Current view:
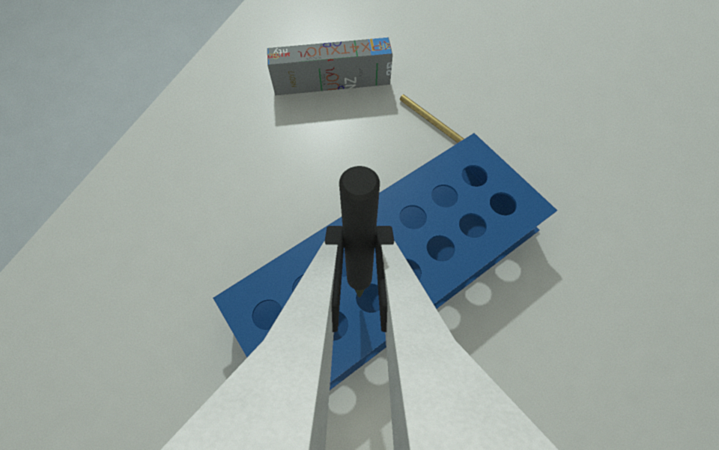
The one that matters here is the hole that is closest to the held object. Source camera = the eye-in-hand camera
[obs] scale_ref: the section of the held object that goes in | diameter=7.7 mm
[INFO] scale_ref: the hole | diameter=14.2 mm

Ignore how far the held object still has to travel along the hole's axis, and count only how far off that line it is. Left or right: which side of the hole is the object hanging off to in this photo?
left
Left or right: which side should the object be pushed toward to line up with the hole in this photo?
right
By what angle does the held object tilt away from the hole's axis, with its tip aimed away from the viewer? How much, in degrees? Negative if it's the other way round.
0
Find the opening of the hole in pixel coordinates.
(370, 297)
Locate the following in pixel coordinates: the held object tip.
(359, 295)
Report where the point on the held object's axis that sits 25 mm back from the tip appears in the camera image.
(359, 277)
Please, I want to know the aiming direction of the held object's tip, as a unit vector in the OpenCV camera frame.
[0.00, 0.45, 0.89]
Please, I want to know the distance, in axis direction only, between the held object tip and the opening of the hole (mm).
4.9
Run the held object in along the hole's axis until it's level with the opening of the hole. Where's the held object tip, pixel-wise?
(359, 298)
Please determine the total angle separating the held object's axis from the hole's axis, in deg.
0
